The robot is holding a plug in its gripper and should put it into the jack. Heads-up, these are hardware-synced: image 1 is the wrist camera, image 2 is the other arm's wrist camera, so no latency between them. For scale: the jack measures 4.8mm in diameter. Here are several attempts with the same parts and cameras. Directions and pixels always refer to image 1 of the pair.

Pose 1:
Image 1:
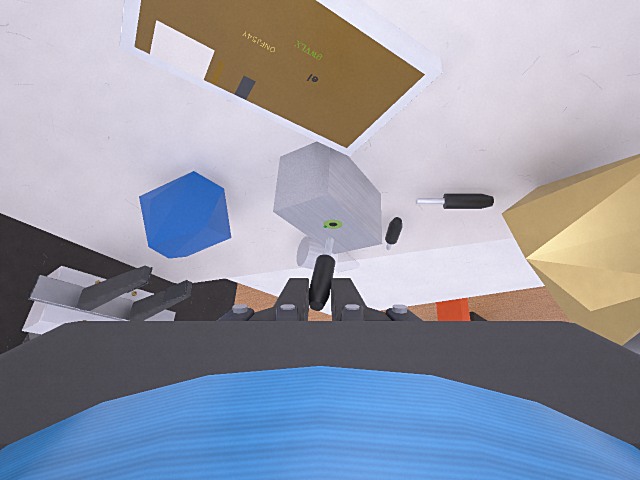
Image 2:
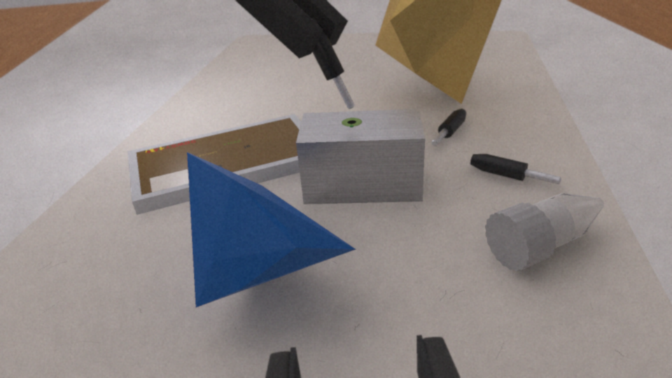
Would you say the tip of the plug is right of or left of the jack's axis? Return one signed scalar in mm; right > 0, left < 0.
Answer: -1.1

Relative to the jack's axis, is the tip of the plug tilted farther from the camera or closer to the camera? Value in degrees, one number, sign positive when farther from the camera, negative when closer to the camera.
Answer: 24.5

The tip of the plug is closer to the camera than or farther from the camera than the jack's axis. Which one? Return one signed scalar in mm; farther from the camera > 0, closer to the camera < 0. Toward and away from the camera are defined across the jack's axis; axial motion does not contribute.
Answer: 1.2

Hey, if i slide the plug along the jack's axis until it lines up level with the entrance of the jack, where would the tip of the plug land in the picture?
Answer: (331, 225)

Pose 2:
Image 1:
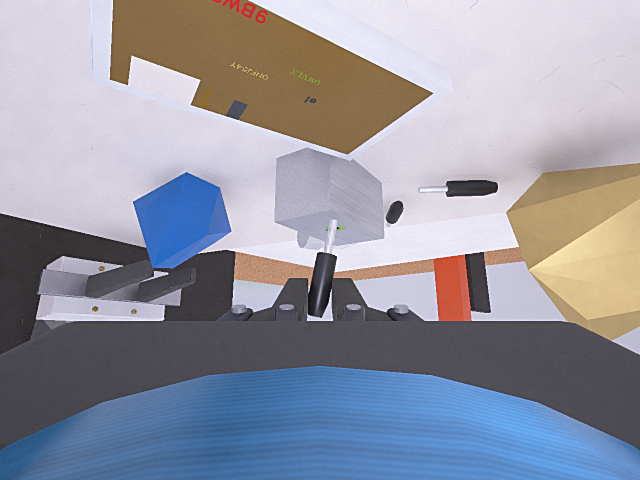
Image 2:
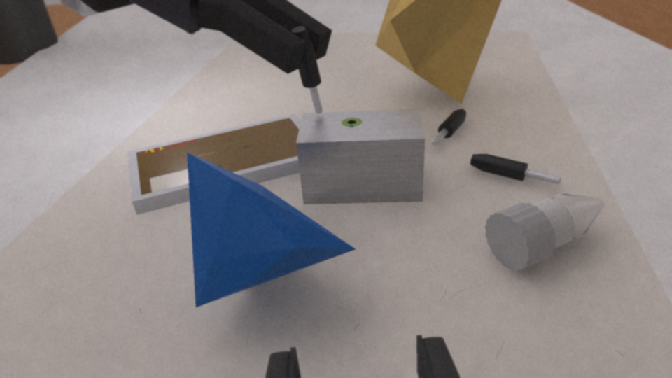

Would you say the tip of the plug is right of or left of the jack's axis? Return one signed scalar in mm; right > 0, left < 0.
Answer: -0.7

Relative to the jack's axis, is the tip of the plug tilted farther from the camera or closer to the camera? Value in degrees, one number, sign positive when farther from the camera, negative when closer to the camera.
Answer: 1.0

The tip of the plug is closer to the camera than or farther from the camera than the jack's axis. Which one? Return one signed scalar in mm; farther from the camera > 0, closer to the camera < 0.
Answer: -20.0

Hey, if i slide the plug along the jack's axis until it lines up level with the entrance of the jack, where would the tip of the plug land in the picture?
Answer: (334, 216)

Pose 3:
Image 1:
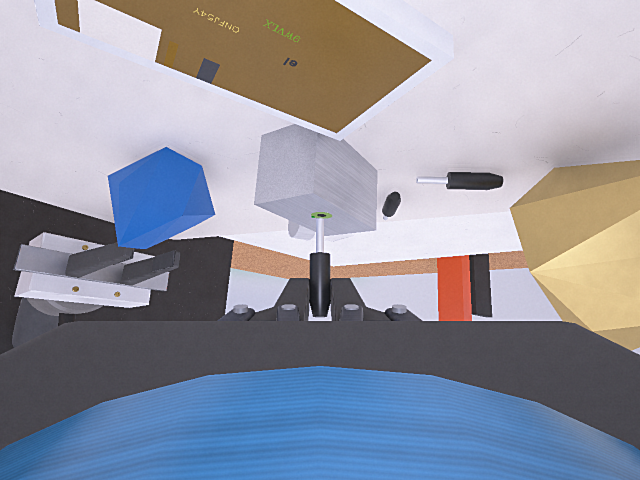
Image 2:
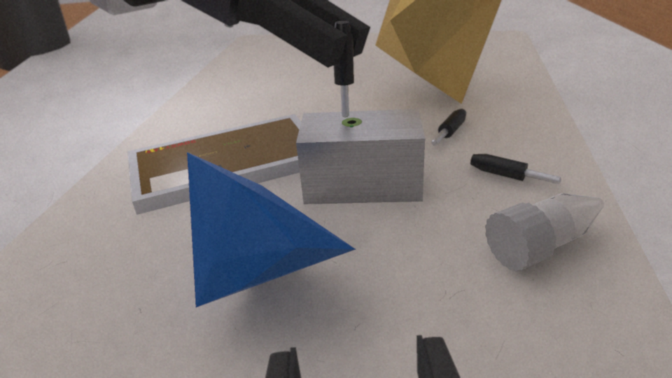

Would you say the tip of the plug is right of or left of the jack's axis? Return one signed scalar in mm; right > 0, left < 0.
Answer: -0.7

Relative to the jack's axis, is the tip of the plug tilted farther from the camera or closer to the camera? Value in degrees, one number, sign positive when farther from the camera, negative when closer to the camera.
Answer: 1.1

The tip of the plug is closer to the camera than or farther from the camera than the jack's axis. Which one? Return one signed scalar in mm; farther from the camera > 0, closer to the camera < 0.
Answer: -3.3

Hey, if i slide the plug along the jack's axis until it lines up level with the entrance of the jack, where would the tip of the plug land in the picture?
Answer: (320, 213)

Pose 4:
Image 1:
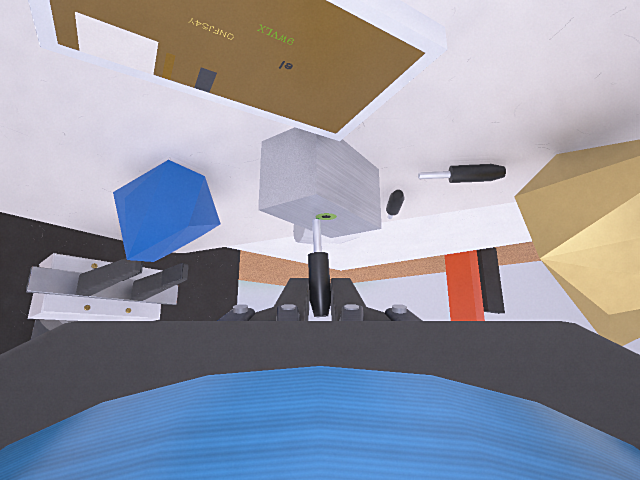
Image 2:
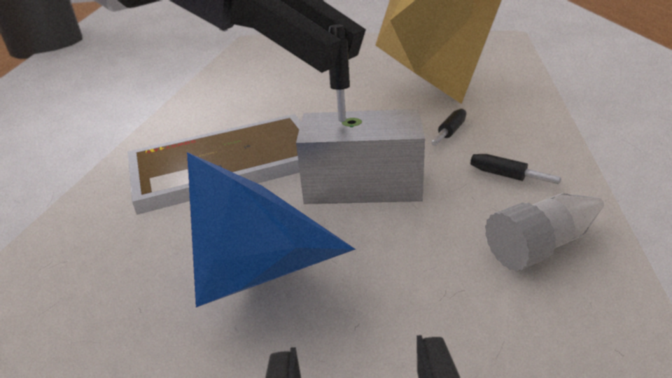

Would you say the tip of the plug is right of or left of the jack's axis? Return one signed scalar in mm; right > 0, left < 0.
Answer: -5.0

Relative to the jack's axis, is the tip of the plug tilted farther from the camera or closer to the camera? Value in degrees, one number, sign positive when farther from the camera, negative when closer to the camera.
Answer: 2.6

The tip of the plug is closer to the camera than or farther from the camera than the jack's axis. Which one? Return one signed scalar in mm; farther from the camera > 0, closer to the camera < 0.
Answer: -2.3

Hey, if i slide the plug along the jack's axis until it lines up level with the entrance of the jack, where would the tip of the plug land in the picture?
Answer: (316, 215)
